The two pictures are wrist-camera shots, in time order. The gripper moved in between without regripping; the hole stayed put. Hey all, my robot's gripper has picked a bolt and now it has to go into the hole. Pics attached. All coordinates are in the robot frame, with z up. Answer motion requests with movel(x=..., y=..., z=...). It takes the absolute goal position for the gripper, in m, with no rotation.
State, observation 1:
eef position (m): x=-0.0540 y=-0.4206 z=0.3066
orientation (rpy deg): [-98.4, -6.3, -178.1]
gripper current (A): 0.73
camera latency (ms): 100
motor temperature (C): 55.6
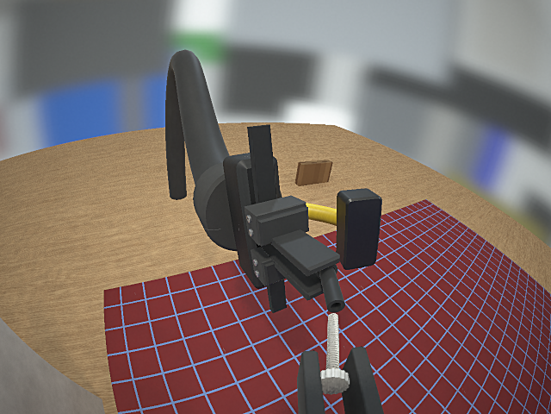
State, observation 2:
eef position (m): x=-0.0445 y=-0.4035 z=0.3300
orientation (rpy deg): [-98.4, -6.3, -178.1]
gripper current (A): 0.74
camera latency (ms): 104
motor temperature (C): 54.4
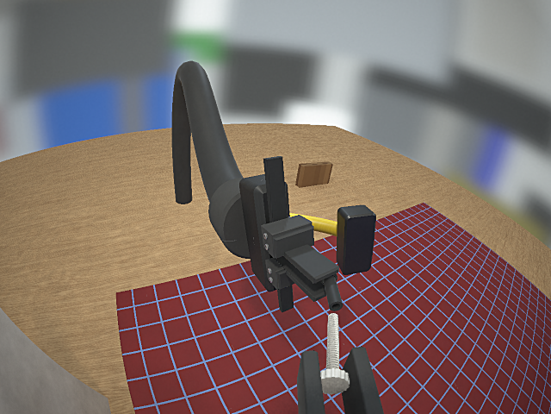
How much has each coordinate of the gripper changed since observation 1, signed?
x=0.0095 y=0.0171 z=0.0234
